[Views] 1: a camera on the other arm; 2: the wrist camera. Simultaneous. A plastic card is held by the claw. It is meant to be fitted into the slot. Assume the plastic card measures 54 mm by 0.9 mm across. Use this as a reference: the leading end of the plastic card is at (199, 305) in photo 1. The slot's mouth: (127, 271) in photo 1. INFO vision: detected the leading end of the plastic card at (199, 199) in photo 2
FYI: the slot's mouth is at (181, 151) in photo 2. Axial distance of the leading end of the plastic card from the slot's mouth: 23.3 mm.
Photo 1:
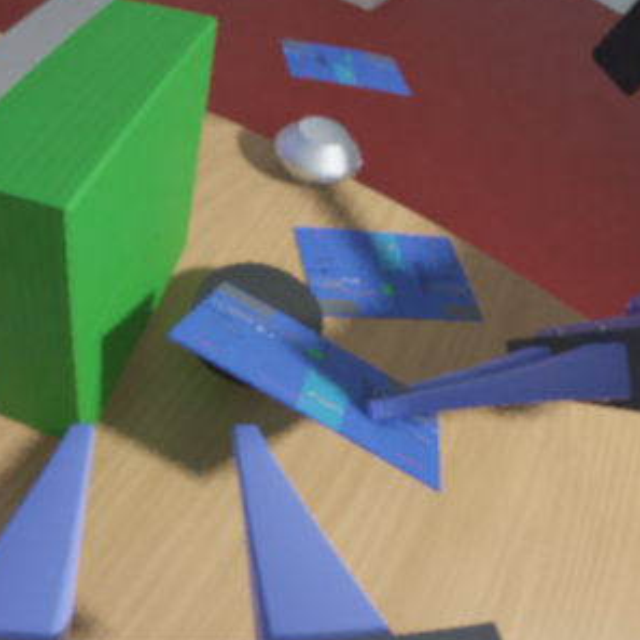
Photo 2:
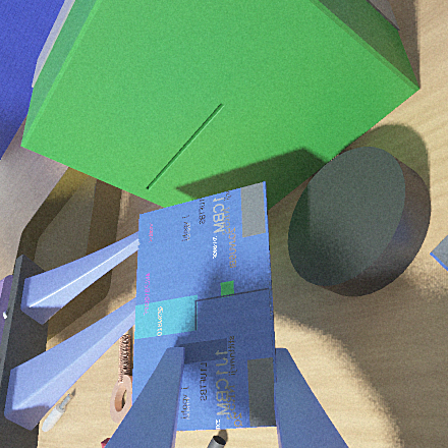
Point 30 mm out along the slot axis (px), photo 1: (221, 302)
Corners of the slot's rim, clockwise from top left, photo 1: (158, 216), (157, 219), (91, 336), (91, 333)
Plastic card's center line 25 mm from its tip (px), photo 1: (270, 345)
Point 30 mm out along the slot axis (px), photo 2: (182, 208)
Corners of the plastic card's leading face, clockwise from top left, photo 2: (142, 213), (261, 182), (262, 183), (143, 214)
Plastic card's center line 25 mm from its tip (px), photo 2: (199, 258)
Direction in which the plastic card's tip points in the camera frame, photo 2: [-0.02, -0.94, 0.33]
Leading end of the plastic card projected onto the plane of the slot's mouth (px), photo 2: (197, 155)
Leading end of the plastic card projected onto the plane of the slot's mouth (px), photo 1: (128, 282)

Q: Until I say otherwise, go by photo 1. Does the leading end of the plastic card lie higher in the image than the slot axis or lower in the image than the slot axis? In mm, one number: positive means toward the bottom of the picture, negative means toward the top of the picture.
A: 3.0

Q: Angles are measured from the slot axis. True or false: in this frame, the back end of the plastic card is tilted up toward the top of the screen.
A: False

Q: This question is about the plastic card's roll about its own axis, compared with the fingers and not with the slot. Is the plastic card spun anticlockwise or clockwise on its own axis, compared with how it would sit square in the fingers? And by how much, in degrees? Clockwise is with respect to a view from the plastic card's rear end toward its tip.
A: 24° anticlockwise

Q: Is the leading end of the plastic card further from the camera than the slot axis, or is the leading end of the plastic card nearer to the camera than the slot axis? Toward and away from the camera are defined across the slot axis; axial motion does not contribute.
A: Further

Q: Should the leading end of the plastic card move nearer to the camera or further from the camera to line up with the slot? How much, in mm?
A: 6.3 mm nearer

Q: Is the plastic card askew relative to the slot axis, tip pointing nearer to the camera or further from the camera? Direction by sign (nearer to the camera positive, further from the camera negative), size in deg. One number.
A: -2

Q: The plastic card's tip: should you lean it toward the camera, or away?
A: toward

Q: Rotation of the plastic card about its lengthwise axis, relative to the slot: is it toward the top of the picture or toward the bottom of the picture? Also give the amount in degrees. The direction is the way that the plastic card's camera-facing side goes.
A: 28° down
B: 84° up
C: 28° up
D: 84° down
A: C
